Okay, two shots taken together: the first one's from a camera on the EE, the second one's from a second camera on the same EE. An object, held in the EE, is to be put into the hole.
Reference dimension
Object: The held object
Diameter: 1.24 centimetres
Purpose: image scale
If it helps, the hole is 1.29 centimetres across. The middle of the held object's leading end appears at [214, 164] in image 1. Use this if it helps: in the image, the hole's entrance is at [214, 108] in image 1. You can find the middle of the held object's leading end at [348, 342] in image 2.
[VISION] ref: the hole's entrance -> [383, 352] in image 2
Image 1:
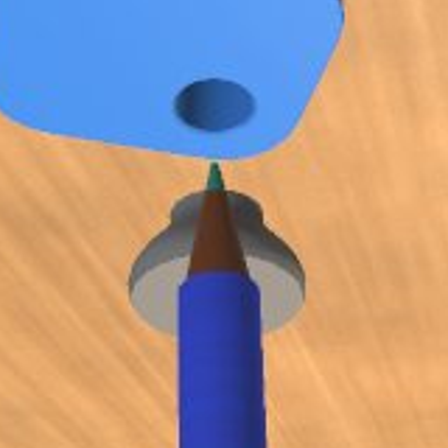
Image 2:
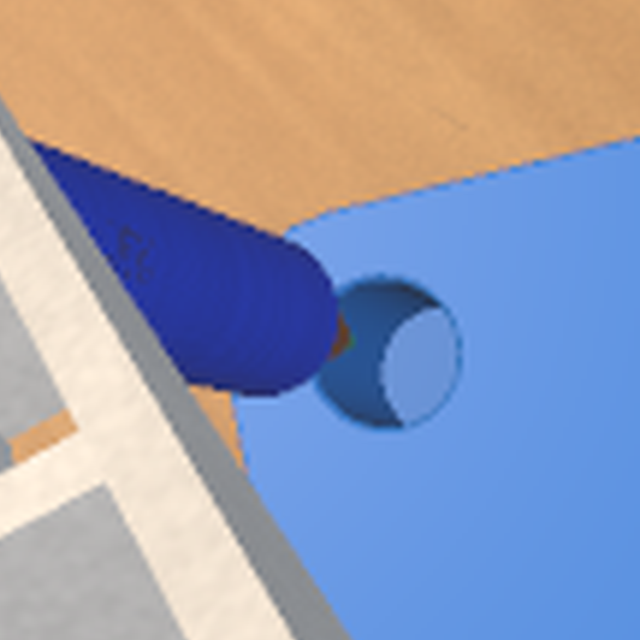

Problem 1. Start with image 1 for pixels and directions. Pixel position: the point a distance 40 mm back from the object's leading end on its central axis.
[221, 392]
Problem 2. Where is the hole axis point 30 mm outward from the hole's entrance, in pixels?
[214, 264]
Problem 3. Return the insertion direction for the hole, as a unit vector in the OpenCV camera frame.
[-0.01, -0.90, 0.44]
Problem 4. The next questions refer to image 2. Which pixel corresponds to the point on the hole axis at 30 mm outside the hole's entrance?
[285, 321]
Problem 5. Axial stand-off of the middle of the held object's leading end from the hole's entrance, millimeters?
11.4 mm
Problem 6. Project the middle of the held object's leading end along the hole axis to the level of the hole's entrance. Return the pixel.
[382, 353]
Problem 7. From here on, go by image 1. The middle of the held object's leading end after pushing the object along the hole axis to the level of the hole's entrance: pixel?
[214, 108]
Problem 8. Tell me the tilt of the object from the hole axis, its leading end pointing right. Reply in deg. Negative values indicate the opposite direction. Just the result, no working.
-1.2
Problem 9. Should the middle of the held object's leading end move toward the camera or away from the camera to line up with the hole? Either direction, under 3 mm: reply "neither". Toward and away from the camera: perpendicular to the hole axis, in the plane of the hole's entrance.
neither
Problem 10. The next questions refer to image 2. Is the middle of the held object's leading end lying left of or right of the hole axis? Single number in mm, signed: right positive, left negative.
0.0
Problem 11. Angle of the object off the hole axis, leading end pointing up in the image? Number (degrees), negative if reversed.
-0.2
